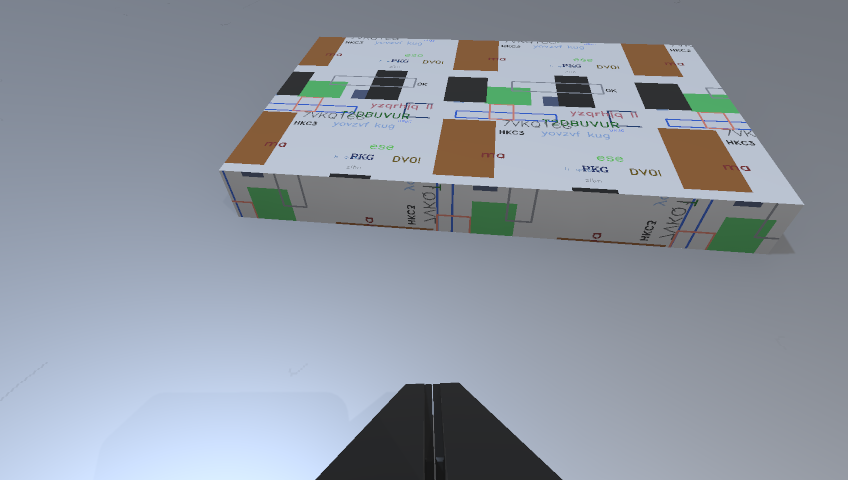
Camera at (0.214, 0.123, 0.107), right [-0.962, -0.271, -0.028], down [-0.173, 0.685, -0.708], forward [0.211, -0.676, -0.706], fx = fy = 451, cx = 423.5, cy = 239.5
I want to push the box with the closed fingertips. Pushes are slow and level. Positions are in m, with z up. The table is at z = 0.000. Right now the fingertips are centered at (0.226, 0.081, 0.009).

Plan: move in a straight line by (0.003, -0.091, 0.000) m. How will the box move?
It slides along with almost no turn.

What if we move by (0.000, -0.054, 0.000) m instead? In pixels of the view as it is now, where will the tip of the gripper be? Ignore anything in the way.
(479, 244)

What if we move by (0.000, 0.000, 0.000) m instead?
(433, 413)

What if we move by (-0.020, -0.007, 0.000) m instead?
(526, 407)

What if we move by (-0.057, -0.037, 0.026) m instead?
(739, 261)
